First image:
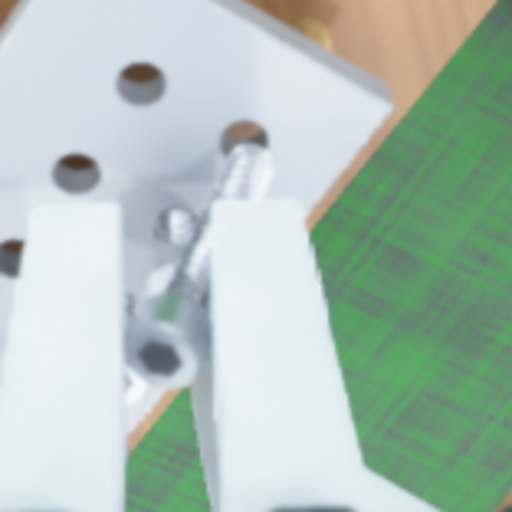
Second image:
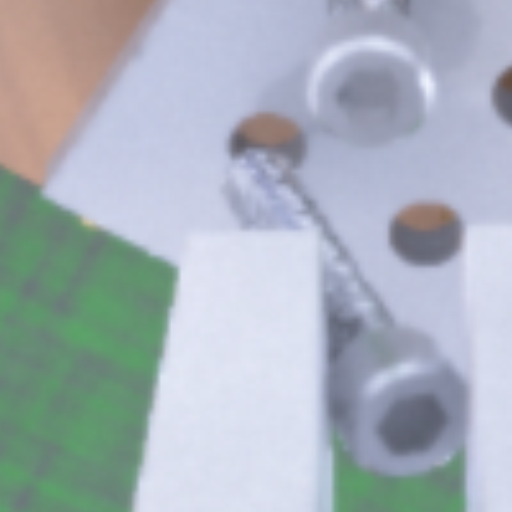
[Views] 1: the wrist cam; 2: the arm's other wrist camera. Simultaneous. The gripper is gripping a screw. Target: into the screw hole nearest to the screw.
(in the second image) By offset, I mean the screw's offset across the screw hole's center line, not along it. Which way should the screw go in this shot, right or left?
It should go right.
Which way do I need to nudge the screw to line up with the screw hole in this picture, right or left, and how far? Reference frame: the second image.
Right, 0.6 mm
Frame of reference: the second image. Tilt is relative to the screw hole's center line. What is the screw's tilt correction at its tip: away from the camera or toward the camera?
The tip needs 4° toward the camera.
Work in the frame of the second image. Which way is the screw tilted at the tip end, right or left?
Left
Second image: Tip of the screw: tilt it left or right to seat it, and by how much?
Right by 17°
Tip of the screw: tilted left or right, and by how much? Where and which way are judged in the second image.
Left by 17°
